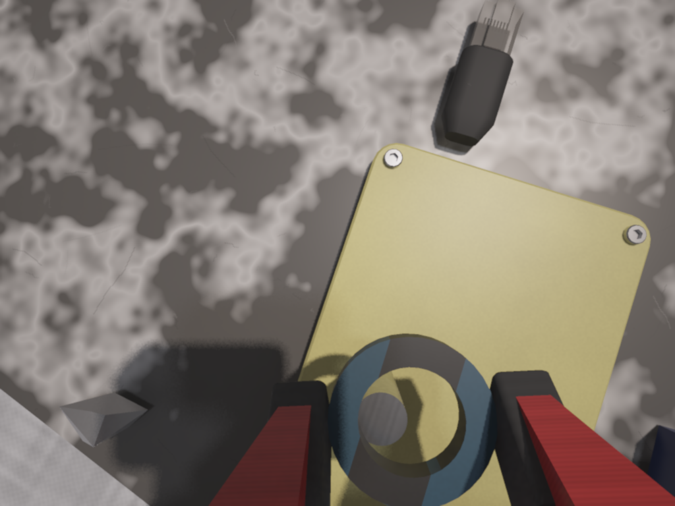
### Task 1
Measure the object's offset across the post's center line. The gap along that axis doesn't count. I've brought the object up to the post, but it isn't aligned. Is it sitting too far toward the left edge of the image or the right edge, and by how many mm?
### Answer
The right edge, 4.9 mm
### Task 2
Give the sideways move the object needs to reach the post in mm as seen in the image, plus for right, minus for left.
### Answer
-4.9 mm
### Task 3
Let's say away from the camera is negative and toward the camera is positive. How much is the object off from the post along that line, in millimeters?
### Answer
+0.9 mm
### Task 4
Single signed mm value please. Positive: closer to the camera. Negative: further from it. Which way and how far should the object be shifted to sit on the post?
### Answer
-0.9
